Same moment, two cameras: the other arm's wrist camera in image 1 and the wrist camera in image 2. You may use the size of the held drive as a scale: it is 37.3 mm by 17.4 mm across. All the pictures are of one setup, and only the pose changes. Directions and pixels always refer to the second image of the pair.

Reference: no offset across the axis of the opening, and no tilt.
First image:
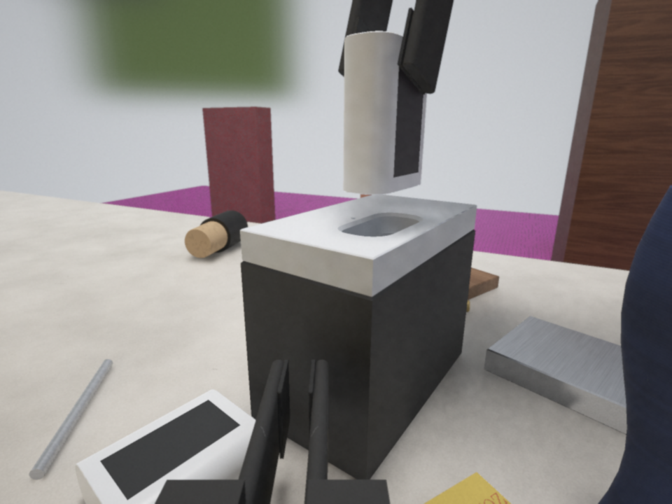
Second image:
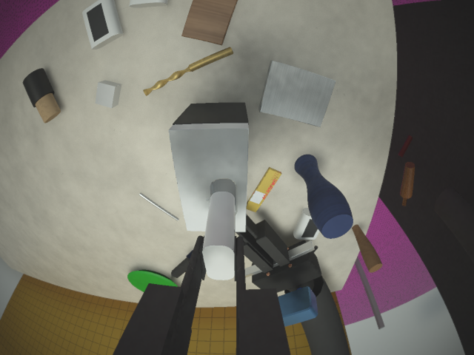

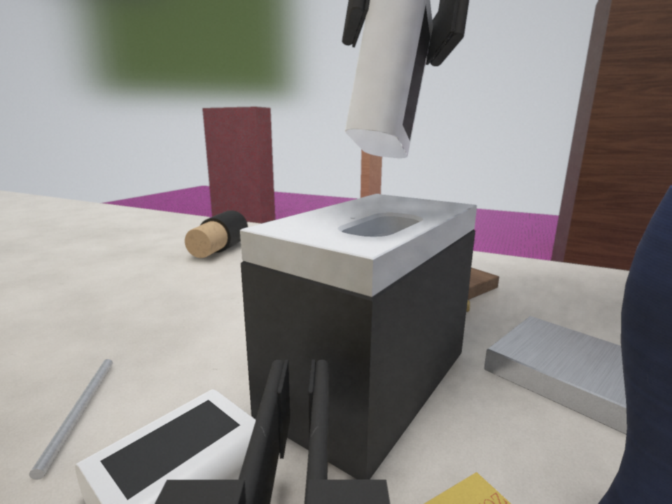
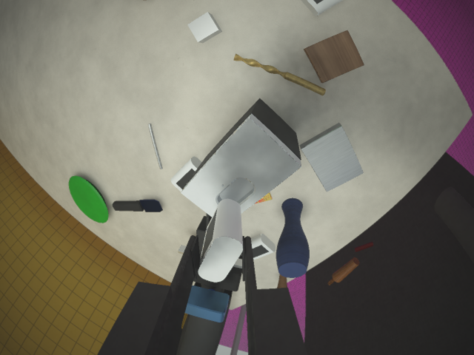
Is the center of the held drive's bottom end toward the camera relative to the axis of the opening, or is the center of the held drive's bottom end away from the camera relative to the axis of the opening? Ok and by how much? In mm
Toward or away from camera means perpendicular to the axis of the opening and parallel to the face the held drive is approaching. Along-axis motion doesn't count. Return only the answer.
away, 4 mm
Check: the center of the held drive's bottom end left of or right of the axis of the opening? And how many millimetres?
left, 2 mm
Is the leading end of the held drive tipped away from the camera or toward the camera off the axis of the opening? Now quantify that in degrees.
away, 15°
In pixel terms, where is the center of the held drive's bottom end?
[223, 220]

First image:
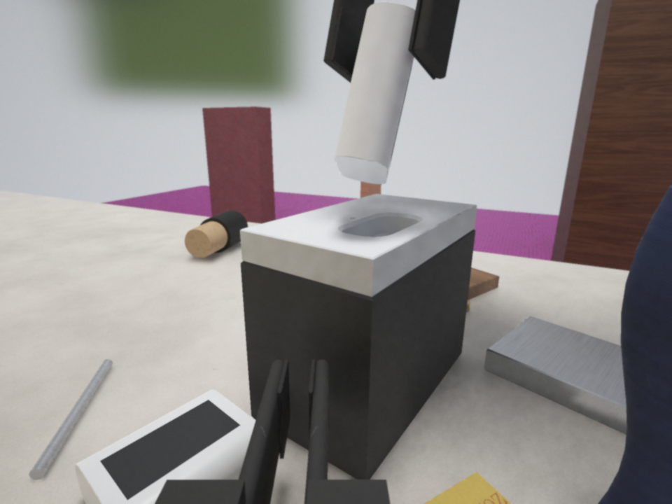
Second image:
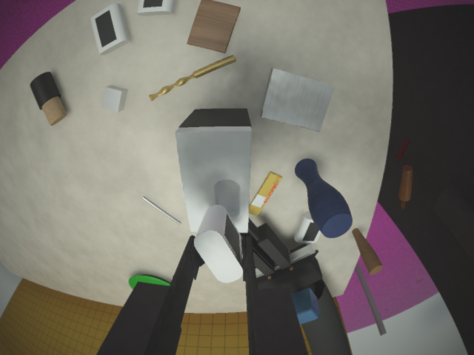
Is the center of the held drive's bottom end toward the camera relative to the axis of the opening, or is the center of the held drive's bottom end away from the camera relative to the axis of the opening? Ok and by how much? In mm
away, 11 mm
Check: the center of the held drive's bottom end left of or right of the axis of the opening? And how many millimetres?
left, 2 mm
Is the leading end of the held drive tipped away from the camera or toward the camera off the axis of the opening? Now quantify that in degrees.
away, 21°
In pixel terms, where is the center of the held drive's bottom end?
[223, 226]

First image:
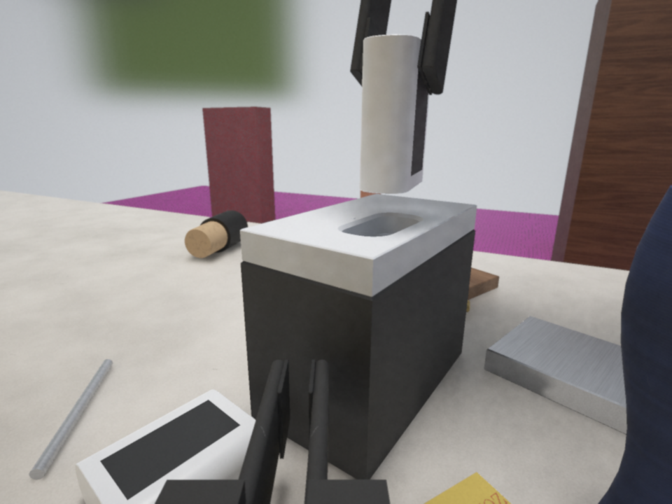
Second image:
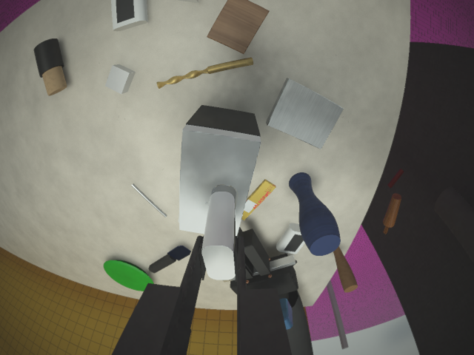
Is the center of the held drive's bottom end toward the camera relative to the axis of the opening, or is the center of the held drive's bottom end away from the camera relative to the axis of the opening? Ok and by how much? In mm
toward, 6 mm
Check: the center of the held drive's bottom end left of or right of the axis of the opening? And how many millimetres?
right, 1 mm
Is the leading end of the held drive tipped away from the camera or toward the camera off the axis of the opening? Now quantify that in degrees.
toward, 1°
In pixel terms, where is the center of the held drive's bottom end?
[223, 211]
